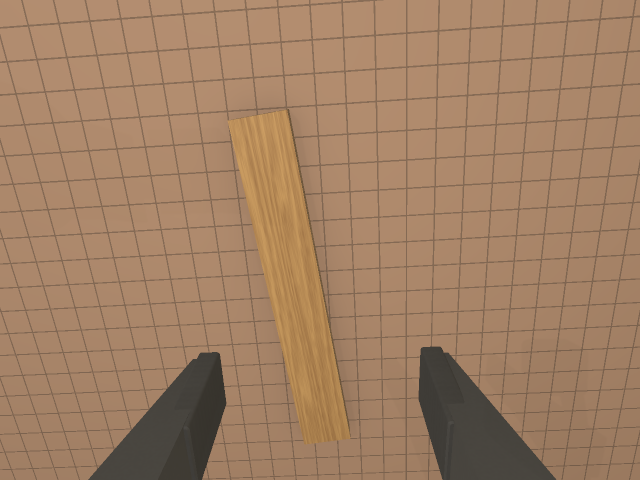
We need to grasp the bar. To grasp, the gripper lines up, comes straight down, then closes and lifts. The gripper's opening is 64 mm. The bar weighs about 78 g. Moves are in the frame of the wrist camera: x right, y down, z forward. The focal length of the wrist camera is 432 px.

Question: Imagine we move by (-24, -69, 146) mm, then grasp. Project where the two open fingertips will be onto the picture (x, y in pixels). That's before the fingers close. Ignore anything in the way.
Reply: (237, 205) and (333, 202)

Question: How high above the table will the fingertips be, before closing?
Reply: 9 mm

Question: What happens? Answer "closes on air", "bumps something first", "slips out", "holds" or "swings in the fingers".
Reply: holds

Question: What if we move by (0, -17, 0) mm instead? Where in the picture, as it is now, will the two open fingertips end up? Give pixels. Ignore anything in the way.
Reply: (223, 325) and (419, 320)

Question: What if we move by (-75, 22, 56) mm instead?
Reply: (87, 387) and (226, 384)
